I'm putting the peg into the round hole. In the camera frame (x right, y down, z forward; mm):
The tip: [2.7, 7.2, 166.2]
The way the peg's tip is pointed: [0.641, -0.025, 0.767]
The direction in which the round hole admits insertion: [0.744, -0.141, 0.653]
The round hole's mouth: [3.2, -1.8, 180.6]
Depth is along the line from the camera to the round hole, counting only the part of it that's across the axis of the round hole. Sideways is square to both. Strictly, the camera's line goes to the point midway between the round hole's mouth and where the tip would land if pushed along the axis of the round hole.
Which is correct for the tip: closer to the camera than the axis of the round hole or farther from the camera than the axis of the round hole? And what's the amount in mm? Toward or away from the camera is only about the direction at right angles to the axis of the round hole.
closer, 9.3 mm
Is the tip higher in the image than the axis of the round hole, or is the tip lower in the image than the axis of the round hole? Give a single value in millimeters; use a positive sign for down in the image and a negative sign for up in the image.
8.9
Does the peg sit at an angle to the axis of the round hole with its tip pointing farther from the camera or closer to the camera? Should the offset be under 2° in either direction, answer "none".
farther
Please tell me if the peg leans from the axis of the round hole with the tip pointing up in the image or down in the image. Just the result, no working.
down
